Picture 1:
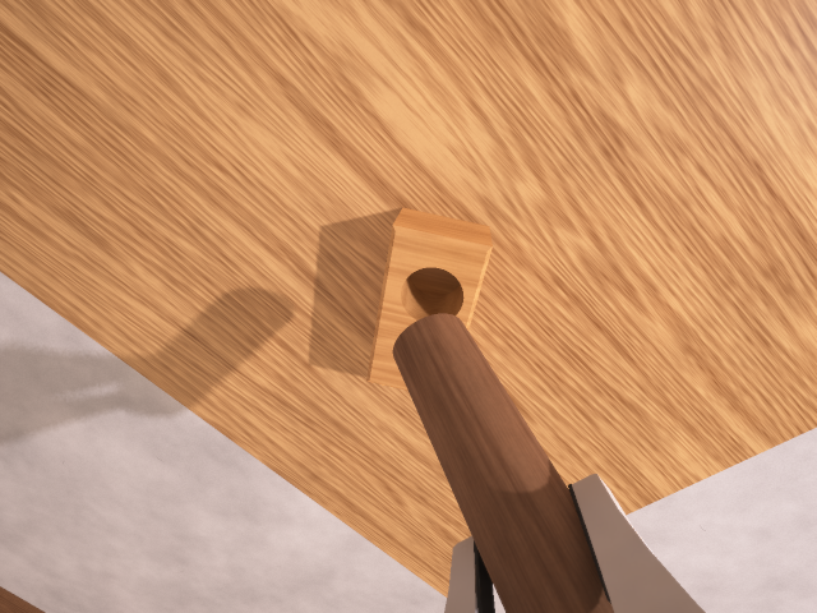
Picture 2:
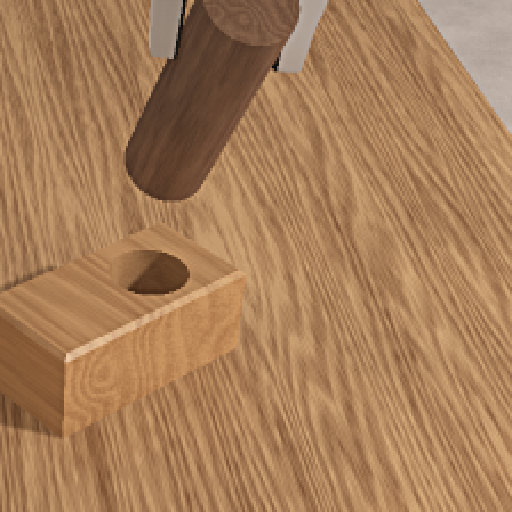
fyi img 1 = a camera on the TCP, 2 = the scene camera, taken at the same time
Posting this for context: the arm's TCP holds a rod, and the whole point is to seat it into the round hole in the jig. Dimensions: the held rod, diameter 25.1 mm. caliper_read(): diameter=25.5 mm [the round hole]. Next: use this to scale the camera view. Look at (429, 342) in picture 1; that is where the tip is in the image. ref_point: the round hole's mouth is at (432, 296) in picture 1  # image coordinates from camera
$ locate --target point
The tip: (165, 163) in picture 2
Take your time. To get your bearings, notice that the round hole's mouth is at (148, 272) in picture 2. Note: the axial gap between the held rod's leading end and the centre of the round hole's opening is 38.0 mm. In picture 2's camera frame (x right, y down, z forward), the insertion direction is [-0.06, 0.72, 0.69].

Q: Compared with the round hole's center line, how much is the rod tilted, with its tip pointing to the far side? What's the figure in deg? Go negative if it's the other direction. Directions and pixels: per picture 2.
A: 31
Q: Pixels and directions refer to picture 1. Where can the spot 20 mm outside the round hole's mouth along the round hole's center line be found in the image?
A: (427, 320)
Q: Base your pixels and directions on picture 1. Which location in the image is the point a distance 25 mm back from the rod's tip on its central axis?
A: (462, 405)
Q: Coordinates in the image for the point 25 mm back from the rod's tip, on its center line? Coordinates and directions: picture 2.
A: (189, 119)
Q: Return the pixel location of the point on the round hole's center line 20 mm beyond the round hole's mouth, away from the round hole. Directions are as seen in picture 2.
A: (153, 216)
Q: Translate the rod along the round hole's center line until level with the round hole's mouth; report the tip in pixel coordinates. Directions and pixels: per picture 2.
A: (156, 272)
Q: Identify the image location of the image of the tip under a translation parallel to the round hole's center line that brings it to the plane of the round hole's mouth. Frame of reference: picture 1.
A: (436, 293)
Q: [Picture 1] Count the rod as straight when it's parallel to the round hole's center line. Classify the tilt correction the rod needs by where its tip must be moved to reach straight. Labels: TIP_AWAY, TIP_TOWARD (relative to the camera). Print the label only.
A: TIP_AWAY
